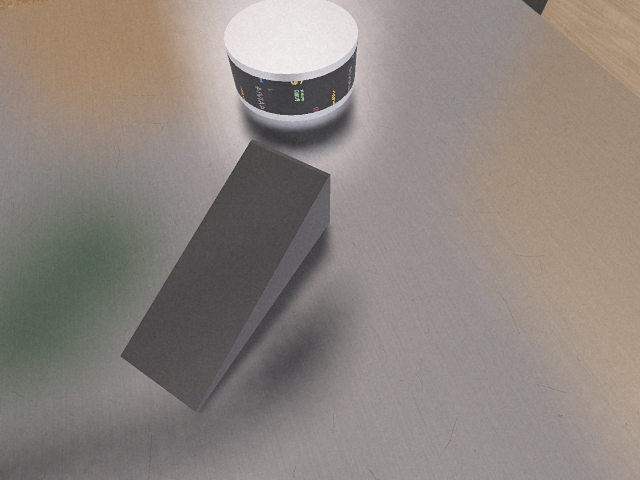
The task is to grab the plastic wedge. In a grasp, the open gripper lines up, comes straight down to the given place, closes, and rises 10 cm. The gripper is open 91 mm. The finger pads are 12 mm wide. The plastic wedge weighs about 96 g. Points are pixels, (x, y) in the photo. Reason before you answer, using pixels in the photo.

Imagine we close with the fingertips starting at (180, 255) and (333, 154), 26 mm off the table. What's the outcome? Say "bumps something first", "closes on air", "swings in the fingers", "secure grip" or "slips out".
Way in: clear.
The fingers overlap it by 14 mm from their tips.
They meet a corner or a slope.
That's too steep for friction to hold.
Answer: slips out
